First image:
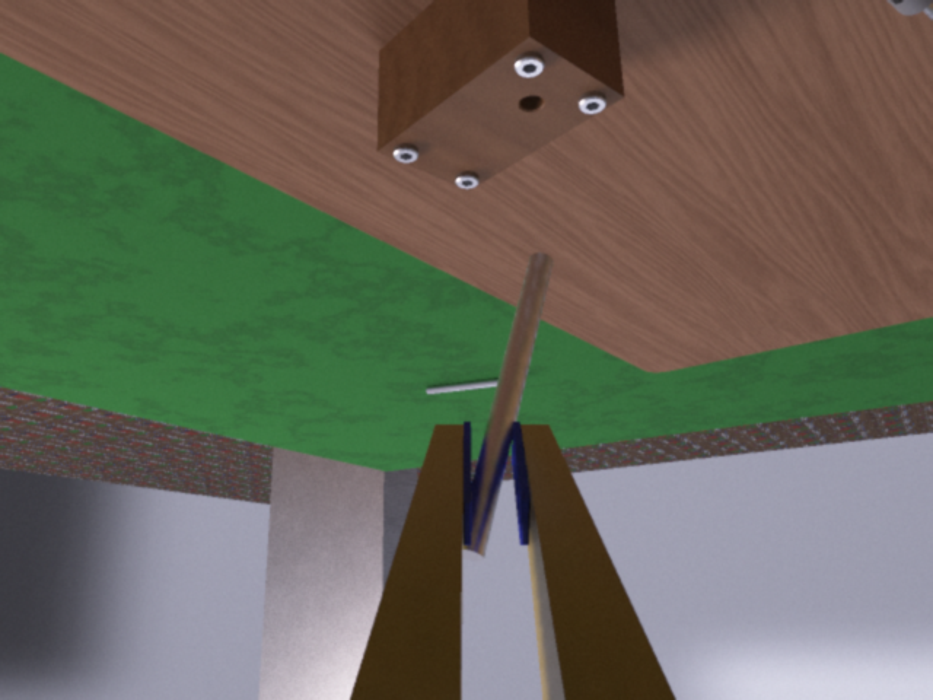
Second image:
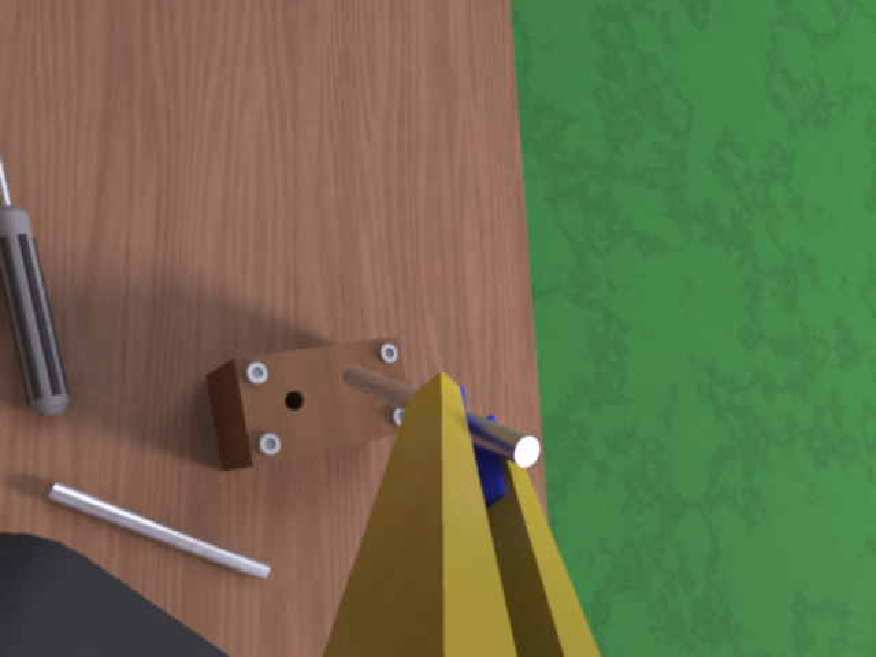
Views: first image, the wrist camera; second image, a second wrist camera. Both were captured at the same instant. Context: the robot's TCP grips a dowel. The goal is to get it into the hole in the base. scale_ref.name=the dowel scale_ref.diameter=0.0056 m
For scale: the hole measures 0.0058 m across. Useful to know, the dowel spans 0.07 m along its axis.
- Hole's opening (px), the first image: x=531, y=104
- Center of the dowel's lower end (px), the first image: x=541, y=260
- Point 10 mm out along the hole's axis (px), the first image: x=533, y=139
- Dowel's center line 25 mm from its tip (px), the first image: x=519, y=350
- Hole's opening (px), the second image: x=294, y=400
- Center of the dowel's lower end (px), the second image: x=352, y=375
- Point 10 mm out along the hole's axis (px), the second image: x=306, y=396
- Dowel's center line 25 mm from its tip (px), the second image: x=401, y=396
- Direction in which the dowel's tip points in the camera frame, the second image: [-0.55, -0.15, 0.82]
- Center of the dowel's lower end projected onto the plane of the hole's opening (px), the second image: x=295, y=395
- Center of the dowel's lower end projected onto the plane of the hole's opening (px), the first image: x=532, y=107
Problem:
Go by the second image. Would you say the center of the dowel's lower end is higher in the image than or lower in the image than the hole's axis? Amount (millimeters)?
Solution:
1 mm higher
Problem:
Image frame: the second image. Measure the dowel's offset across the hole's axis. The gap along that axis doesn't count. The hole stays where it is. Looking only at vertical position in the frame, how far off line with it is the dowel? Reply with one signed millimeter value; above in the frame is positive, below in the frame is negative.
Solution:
+1 mm
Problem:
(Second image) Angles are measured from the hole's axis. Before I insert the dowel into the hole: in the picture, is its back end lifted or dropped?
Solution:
Dropped
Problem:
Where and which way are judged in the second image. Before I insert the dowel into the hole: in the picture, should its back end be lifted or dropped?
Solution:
Lifted
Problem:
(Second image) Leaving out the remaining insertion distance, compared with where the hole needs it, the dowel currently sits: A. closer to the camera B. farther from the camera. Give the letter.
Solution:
B
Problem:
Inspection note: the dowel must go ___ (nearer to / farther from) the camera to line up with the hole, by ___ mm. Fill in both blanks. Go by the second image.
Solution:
Nearer to, 1 mm
